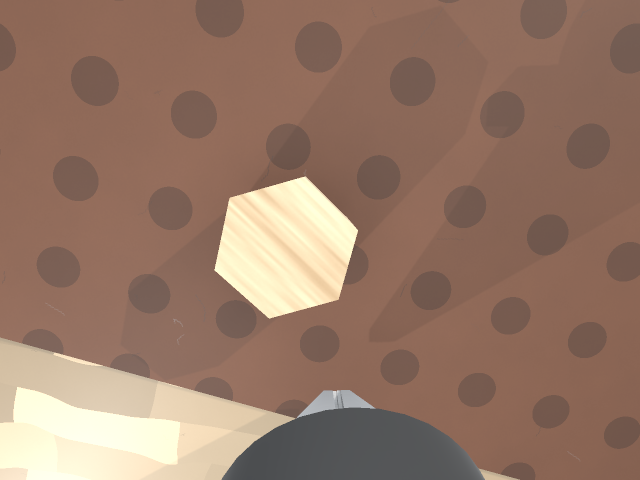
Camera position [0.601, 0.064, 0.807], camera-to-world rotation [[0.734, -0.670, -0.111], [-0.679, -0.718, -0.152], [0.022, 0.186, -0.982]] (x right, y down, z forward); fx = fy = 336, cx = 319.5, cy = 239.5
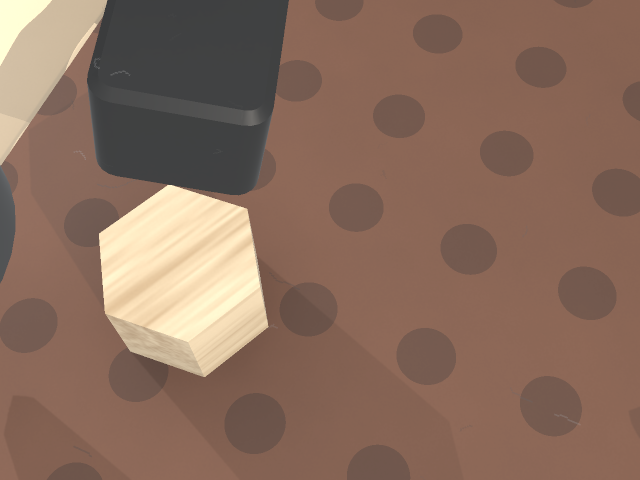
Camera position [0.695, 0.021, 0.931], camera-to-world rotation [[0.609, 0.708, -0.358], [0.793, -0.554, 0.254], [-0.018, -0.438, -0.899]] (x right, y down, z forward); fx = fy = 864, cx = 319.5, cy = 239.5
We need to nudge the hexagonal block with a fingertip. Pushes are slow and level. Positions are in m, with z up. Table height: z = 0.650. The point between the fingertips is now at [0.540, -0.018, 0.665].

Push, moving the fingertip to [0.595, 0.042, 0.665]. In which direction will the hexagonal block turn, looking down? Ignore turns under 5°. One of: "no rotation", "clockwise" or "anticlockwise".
anticlockwise
